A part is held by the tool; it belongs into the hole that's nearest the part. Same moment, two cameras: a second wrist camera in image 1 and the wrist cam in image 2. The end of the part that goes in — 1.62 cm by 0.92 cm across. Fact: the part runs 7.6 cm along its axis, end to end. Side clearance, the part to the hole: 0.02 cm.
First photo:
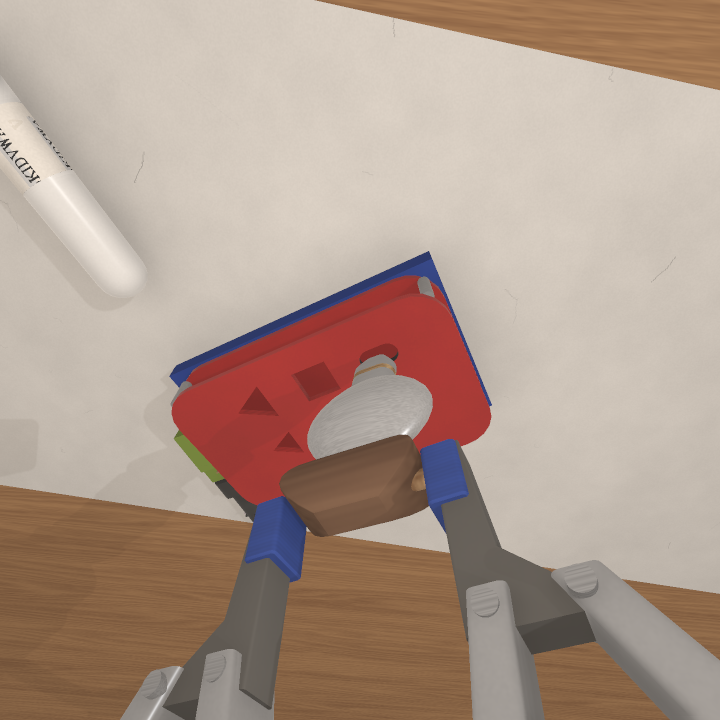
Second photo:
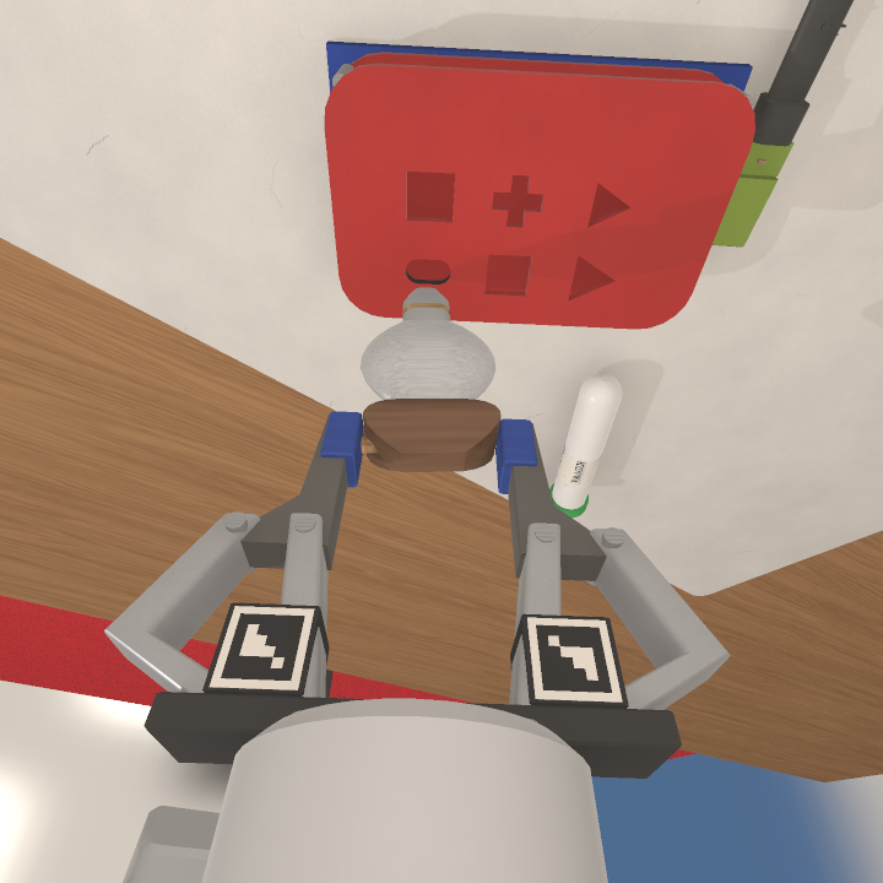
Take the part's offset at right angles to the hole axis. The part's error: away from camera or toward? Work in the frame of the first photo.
Toward the camera.

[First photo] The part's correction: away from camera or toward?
Away from the camera.

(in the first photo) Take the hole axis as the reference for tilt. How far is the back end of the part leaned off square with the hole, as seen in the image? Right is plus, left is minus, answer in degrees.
-5.9°

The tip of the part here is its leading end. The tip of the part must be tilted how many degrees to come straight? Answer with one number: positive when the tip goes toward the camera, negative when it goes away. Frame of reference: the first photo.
+4.4°

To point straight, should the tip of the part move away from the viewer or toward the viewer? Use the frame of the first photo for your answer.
toward

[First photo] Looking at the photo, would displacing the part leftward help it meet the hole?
No

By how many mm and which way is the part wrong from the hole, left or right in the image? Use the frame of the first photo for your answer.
1 mm left

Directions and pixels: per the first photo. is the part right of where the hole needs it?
no
